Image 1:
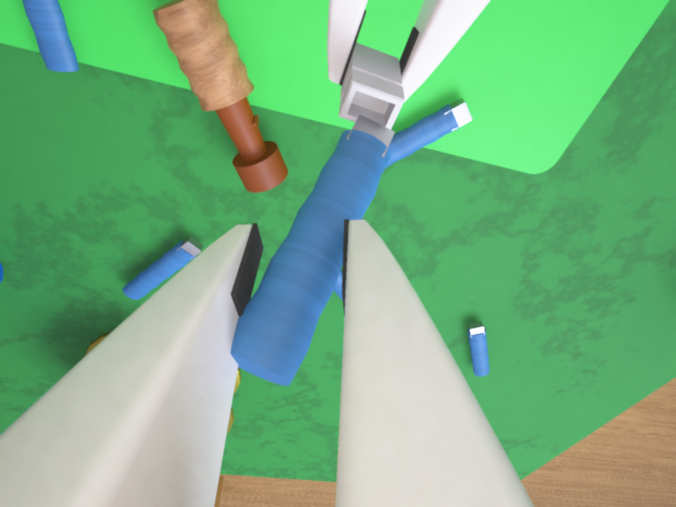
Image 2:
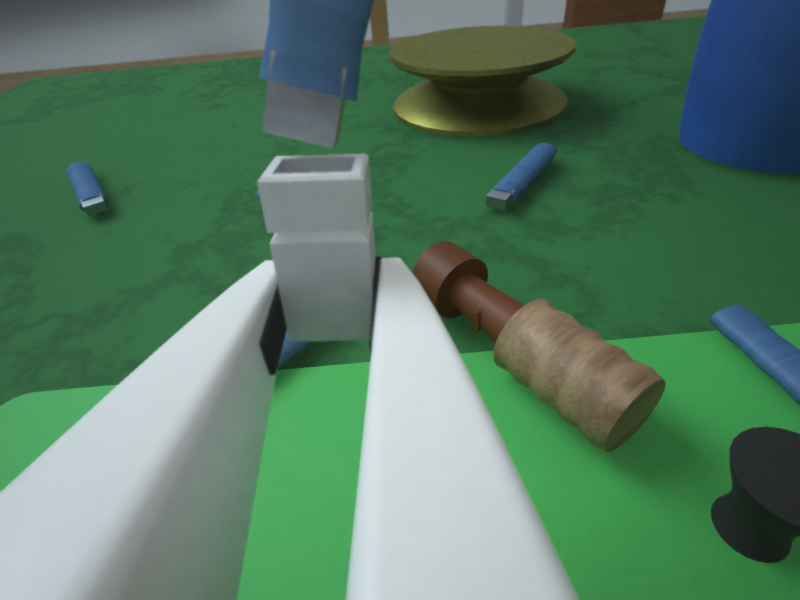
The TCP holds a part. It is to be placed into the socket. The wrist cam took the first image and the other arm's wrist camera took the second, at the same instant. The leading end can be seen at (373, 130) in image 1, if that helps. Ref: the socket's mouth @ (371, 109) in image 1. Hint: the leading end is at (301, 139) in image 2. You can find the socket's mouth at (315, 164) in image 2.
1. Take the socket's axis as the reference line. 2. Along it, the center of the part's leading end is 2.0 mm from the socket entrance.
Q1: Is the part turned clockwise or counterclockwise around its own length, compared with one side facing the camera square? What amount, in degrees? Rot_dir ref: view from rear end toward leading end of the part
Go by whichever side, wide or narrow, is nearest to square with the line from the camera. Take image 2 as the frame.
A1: 9° clockwise

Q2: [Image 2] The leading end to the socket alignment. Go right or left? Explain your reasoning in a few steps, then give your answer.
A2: Leading end at (301, 139), socket at (315, 164)
Gap along the axis ≈ 2.0 mm
Pushed straight in, it lands at (304, 156)
Its miss has a component of 10.1 px left
Scale that way ≈ 8.51 px/mm
Offset = 10.1 / 8.51 = 1.2 mm
=> Right

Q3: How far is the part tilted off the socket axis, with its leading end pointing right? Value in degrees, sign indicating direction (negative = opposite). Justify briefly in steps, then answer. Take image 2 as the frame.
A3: Leading end at (301, 139)
10 mm back along its center line: (314, 47)
If it were straight, that would be at (287, 44)
The difference has a component of 26.4 px right
At about 9.21 px/mm, that's 26.4 / 9.21 = 2.9 mm
Its rear end leans asin(2.9 / 10) = 17° that way, so its leading end points left
=> -17

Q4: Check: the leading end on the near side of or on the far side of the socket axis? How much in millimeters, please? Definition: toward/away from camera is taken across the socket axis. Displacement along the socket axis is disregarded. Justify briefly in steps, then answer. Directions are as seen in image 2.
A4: Image 2: leading end at (301, 139), socket at (315, 164)
Image 1: leading end at (373, 130), socket at (371, 109)
Let g be the gap along the axis, d the offset away from image 2's camera, and s the offset to the right in image 2
s ≈ -1.2 mm
In image 2 it looks 3.1 mm out along the axis: 0.95 g + 0.3 d = 3.1
In image 1 it looks 4.4 mm out along the axis: 0.45 g + 0.88 d - 0.18 s = 4.4
Solving: g = 2.1 mm, d = 3.7 mm
=> 3.7 mm to the far side

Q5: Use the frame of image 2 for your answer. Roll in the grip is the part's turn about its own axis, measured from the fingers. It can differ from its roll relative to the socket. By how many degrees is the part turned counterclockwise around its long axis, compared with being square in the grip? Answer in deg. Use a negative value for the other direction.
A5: -21

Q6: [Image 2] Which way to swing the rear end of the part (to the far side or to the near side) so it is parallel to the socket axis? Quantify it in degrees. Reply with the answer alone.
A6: 10° to the near side

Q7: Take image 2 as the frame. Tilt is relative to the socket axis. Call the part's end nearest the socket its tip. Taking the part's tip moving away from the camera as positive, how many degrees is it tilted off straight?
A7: -10°
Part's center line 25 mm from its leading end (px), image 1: (332, 213)
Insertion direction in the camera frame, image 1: [0.04, -0.72, 0.69]
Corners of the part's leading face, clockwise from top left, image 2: (264, 132), (273, 130), (336, 145), (331, 147)
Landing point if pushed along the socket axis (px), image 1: (373, 126)
